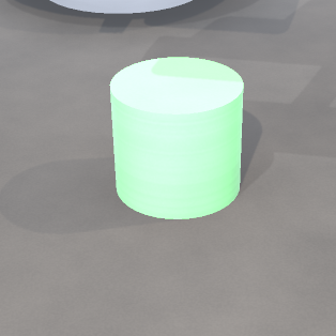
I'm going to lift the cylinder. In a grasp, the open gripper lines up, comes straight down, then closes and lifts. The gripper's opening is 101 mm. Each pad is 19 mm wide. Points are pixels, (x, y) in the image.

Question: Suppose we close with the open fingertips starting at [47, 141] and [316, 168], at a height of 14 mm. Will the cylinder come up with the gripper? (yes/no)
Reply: yes
